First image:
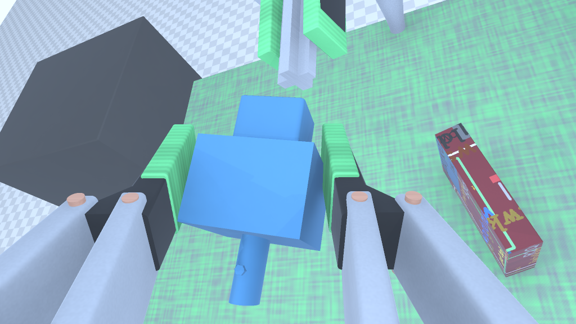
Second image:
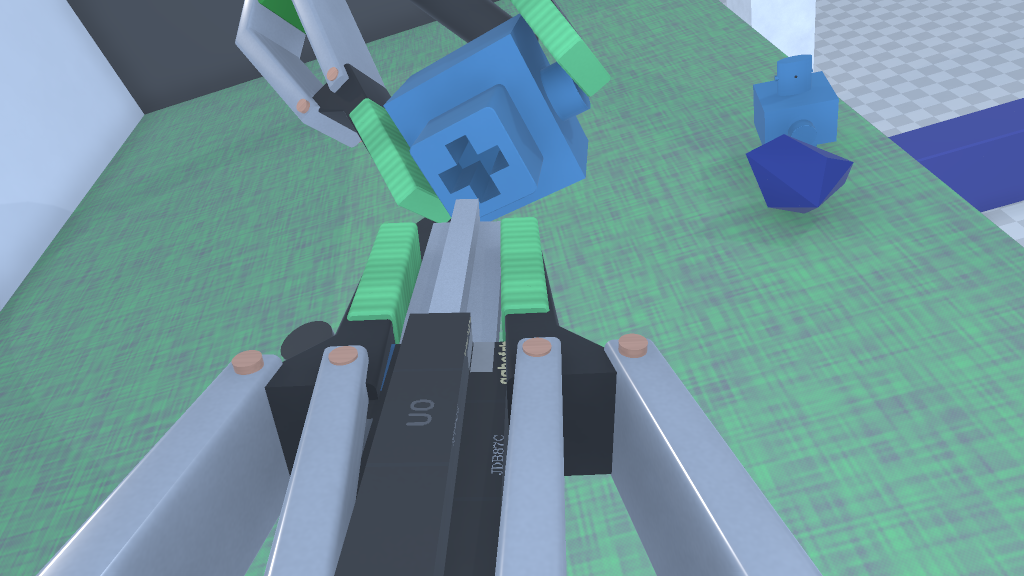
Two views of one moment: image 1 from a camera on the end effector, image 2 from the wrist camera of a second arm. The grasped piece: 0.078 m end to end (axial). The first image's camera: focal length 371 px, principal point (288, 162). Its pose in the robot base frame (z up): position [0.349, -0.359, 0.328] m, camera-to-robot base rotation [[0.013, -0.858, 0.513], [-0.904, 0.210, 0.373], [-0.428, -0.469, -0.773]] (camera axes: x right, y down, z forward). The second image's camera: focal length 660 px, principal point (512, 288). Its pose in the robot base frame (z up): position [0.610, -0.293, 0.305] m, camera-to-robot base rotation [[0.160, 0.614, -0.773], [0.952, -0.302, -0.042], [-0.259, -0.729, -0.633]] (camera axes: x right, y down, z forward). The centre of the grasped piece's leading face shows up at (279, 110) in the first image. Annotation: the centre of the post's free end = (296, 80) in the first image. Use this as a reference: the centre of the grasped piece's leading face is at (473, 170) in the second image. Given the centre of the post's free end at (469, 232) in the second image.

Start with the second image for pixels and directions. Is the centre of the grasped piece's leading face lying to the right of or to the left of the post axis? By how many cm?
0.21 cm left
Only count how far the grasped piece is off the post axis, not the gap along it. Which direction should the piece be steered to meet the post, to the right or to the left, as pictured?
It should be steered to the right.
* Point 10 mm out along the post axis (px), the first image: (295, 100)
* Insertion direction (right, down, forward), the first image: [0.05, -0.95, 0.30]
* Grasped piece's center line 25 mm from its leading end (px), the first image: (269, 166)
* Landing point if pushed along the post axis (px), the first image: (282, 71)
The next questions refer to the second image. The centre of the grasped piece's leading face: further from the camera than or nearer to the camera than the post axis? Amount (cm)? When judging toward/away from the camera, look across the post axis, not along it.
0.95 cm nearer
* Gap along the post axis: 1.90 cm
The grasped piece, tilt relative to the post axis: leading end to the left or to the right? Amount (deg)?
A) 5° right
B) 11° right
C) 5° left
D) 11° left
C
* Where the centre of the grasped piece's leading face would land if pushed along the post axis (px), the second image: (467, 196)
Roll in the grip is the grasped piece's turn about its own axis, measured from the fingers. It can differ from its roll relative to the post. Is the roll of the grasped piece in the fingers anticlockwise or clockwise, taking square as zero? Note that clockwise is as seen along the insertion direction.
Anticlockwise
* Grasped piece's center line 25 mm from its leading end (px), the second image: (487, 138)
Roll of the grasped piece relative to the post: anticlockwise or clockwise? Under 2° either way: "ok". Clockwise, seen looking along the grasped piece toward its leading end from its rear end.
Clockwise
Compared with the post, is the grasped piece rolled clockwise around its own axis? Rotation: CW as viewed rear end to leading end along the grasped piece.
Yes
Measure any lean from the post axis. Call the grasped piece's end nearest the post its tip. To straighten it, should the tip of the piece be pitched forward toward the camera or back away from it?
The tip should be pitched forward toward the camera.
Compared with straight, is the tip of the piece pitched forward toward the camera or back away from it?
The tip is pitched back away from the camera.
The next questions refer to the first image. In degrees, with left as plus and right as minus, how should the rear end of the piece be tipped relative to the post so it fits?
-6°
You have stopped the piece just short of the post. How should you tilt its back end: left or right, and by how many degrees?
Right, 6°
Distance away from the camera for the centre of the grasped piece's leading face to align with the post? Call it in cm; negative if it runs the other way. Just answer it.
0.72
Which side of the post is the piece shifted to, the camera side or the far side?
The camera side, 7.2 mm.
